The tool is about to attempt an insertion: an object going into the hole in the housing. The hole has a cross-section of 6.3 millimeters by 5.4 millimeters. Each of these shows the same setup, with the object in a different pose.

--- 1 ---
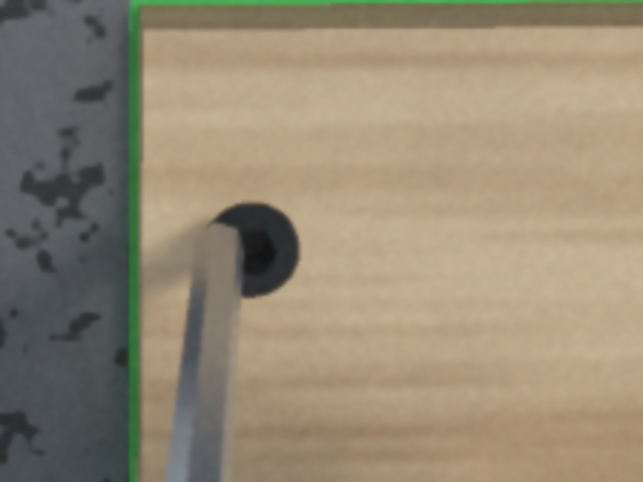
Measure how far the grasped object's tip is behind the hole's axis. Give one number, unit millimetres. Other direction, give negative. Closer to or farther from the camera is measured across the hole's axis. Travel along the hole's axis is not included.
-2.9

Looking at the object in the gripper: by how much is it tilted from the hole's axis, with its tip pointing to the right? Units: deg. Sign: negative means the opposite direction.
+7
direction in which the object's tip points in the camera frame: [0.08, -0.31, 0.95]
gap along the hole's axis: 1.9 mm

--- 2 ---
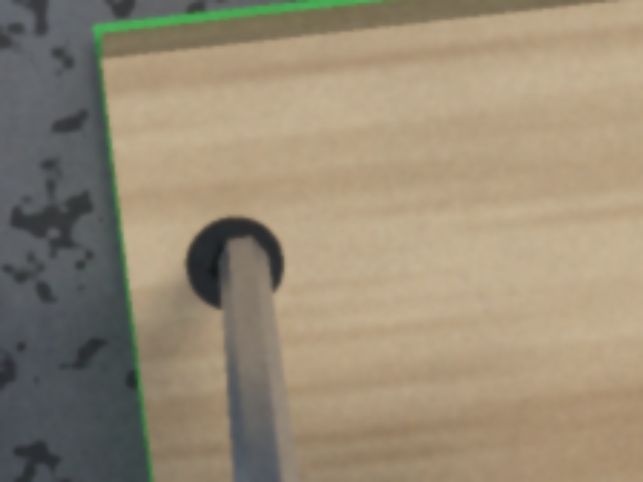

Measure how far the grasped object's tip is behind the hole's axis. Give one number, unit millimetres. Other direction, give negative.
-1.9

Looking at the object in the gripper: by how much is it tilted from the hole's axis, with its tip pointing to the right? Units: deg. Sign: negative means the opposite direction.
+1
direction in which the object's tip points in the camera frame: [0.03, -0.29, 0.96]
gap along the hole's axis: 2.0 mm
